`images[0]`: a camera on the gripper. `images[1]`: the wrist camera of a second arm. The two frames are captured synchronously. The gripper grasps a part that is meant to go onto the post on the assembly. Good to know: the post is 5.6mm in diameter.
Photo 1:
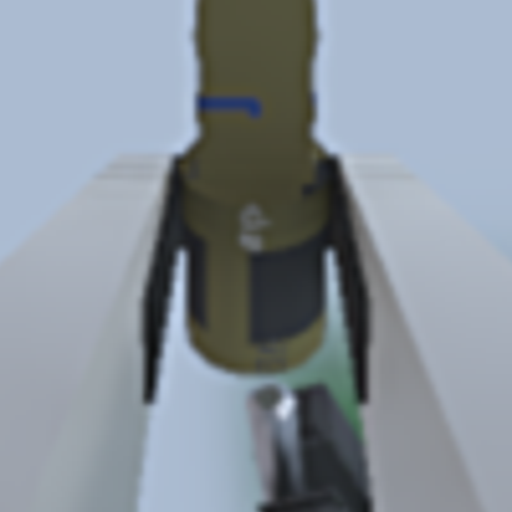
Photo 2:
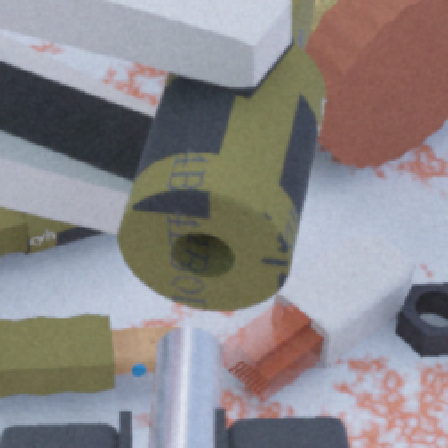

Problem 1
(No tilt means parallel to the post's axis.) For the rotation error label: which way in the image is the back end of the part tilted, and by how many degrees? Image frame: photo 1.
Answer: Right, 7°

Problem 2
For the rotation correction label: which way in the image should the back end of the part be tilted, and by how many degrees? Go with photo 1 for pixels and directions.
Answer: Left, 7°

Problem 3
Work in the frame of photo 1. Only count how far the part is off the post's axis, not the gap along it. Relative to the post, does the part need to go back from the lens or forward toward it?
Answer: Forward toward the lens, 0.6 mm.

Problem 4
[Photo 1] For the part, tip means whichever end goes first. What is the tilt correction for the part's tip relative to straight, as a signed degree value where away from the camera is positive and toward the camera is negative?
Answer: +8°

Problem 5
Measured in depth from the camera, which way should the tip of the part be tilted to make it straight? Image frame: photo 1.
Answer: Away from the camera

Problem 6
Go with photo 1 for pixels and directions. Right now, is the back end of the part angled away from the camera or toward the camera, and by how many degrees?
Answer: Away from the camera, 8 degrees
